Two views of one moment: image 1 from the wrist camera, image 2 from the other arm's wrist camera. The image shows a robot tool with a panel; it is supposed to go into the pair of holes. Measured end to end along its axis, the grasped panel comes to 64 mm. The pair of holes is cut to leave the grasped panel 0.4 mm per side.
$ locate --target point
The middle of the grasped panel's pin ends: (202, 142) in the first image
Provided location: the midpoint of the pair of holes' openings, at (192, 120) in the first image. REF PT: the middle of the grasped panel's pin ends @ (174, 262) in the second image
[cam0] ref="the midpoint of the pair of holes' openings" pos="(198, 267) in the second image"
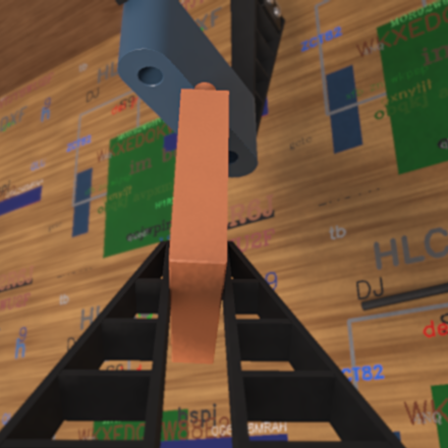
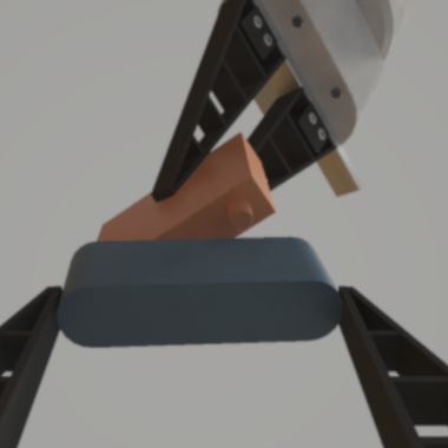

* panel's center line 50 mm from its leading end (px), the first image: (196, 276)
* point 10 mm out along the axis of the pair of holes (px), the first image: (192, 145)
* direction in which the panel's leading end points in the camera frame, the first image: [0.04, -0.85, 0.53]
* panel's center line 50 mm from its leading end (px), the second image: (179, 205)
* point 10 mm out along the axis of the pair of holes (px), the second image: (196, 253)
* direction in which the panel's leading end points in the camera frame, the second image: [0.00, 0.44, -0.90]
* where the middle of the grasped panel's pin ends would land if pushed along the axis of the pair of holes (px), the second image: (174, 268)
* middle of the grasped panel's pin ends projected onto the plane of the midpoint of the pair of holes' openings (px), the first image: (202, 132)

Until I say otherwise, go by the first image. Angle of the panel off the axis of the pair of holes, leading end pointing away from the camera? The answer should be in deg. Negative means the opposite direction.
3

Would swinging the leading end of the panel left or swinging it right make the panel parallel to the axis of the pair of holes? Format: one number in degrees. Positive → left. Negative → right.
2

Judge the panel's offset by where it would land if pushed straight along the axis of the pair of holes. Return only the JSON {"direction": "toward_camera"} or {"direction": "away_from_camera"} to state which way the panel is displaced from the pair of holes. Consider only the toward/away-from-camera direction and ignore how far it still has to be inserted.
{"direction": "away_from_camera"}

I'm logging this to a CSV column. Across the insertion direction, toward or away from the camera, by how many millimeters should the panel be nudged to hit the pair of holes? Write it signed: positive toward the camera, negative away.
5.6

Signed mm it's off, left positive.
-3.2 mm

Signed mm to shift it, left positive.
3.2 mm

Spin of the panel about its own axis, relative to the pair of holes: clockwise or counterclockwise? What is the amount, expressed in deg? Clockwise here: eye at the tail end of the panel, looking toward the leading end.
clockwise, 34°

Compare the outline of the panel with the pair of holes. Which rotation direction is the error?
Clockwise

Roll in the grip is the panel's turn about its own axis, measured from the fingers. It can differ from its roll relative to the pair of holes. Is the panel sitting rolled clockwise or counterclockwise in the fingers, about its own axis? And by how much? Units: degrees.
clockwise, 1°

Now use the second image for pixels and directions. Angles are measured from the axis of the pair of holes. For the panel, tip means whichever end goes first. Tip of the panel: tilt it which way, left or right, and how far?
4° to the right

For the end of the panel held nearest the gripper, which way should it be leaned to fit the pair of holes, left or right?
left

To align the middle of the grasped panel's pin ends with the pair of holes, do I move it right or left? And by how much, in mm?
right, 6.5 mm

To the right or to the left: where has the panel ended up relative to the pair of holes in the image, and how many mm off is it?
To the left, 6.5 mm
